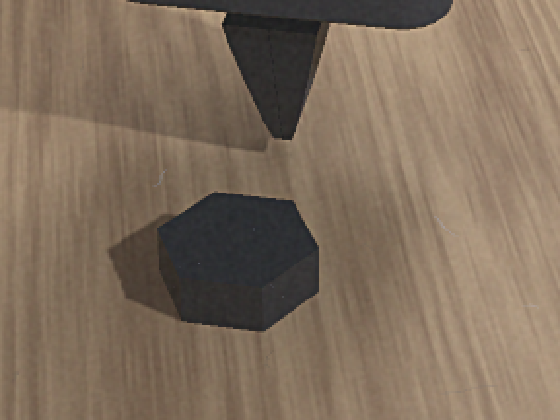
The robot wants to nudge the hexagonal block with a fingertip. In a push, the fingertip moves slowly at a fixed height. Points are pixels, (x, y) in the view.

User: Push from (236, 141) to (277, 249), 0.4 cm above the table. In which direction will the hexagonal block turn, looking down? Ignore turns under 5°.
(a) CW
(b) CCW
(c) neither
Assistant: a
